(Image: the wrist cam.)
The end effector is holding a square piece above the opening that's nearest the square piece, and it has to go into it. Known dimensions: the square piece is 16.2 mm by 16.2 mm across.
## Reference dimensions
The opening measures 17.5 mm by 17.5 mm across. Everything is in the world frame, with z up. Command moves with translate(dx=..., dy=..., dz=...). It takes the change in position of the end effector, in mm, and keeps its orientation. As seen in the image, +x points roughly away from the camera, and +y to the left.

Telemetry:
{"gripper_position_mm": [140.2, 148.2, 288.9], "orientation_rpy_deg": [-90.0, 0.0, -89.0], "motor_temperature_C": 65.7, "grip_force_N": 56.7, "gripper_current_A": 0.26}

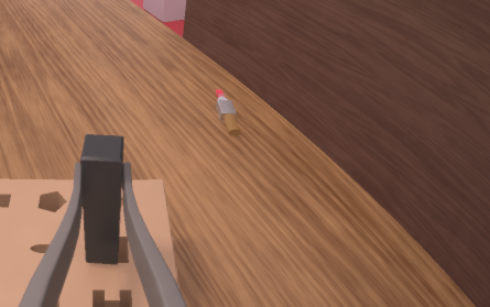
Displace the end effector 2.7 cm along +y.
translate(dx=0.0, dy=27.0, dz=0.0)

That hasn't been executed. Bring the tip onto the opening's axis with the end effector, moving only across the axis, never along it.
translate(dx=2.8, dy=-4.4, dz=0.0)

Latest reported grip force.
56.7 N
